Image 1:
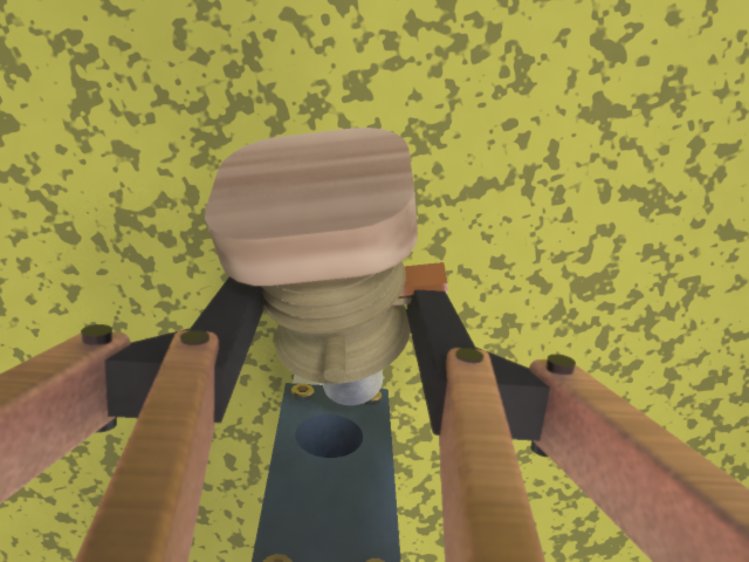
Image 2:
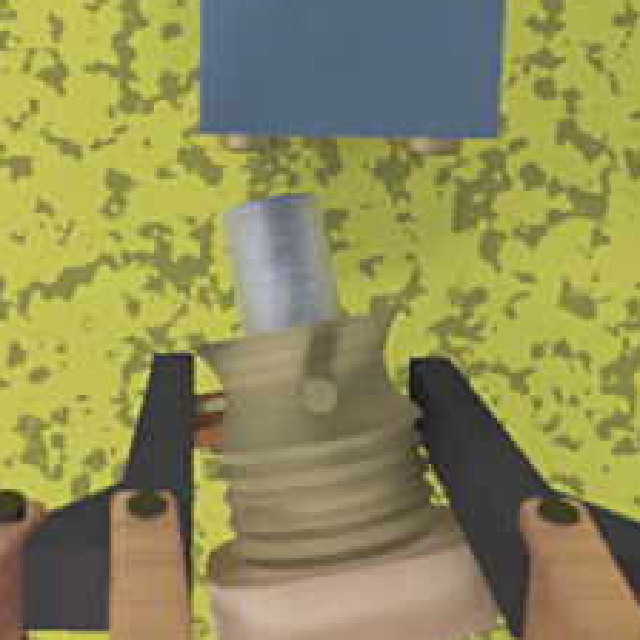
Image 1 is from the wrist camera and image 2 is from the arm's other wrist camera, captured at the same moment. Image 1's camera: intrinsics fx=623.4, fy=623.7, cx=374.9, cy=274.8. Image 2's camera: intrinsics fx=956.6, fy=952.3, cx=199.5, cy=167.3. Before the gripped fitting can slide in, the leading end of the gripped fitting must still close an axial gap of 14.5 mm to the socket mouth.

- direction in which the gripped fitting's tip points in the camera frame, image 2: [-0.18, -0.97, 0.18]
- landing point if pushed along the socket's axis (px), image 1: (349, 427)
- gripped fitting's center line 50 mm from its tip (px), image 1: (321, 229)

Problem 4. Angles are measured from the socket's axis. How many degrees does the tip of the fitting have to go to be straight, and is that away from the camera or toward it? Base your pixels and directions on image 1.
17°, toward the camera

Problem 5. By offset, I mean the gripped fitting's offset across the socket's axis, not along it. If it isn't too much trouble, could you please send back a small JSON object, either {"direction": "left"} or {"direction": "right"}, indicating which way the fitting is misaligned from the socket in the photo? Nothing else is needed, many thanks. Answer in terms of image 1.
{"direction": "right"}

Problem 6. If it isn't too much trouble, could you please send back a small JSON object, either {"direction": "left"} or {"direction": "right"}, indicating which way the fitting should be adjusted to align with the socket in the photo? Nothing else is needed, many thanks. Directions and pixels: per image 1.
{"direction": "left"}

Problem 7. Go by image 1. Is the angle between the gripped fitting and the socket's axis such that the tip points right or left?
right

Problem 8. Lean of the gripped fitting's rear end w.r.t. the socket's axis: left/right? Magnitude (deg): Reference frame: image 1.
left, 11 degrees
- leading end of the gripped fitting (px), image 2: (268, 203)
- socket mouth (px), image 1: (329, 435)
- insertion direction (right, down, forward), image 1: [-0.09, 0.91, 0.40]
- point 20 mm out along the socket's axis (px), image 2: (303, 242)

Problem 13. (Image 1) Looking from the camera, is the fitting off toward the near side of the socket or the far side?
Far side

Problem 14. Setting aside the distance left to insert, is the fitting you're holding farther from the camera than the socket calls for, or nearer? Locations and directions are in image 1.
Farther
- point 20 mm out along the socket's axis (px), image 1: (333, 371)
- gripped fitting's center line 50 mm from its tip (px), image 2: (334, 527)
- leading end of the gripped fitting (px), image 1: (353, 382)
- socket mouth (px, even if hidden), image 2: (307, 114)
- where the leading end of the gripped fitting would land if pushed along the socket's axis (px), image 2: (270, 113)

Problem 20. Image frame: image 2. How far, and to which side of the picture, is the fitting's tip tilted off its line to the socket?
13° to the left

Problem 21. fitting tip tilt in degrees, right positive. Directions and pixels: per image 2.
-13
